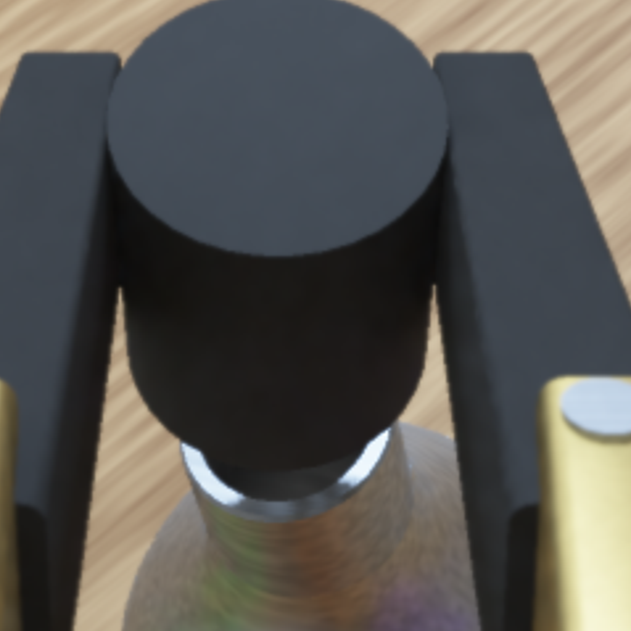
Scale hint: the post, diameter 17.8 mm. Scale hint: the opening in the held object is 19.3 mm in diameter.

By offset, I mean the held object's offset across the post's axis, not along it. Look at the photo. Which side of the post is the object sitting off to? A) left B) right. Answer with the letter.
B
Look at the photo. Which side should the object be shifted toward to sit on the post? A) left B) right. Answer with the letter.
A
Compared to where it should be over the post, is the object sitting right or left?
right
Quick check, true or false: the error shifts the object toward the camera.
True
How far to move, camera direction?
3 mm away from the camera.
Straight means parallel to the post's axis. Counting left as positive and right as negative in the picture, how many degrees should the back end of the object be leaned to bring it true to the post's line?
9°
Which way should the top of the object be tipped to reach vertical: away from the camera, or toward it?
away
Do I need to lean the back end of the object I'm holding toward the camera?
No.
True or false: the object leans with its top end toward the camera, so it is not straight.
True
